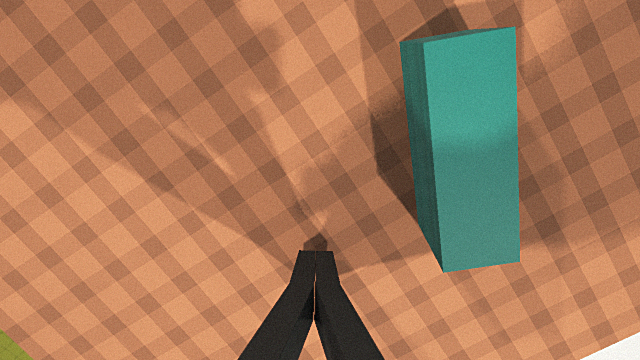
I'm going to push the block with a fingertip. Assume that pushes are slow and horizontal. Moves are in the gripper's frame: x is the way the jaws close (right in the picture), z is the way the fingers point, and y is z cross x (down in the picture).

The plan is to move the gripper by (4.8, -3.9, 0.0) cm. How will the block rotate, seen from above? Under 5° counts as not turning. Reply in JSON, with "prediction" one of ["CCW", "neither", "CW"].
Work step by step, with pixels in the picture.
The push goes from (315, 267) to (454, 174).
In the picture, it goes mostly right.
The center of mass is at (456, 146). Projected to the push's height, it's at (445, 137).
The push's line passes below the center of mass.
Pushing right, below the center of mass, turns it counterclockwise.
Answer: {"prediction": "CCW"}
